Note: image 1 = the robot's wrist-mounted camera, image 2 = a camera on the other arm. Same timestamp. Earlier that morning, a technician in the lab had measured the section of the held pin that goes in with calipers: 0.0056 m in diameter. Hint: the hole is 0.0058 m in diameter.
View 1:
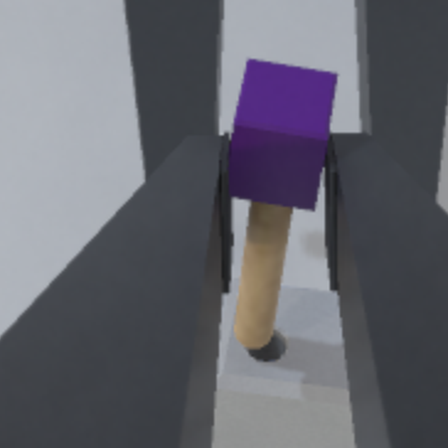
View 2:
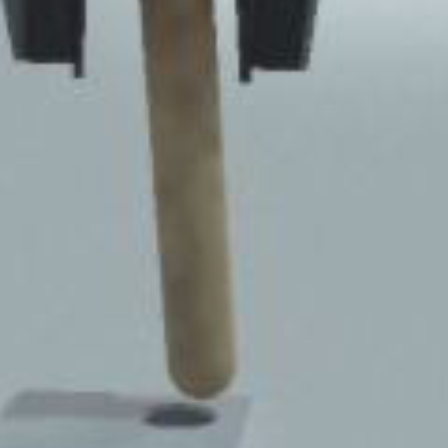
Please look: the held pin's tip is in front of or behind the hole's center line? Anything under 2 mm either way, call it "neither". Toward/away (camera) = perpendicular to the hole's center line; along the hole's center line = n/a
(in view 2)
neither
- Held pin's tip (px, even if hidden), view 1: (252, 339)
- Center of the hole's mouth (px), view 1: (266, 342)
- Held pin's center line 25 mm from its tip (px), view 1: (267, 231)
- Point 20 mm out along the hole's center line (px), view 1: (270, 257)
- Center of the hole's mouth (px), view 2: (178, 415)
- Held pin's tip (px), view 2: (204, 397)
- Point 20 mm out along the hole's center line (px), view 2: (176, 165)
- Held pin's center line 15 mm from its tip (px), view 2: (191, 211)
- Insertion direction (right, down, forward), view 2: [0.00, 0.94, 0.34]
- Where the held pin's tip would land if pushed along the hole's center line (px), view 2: (204, 413)
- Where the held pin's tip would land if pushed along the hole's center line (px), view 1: (252, 345)
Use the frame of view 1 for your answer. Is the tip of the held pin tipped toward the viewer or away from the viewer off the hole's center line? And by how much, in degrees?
0°
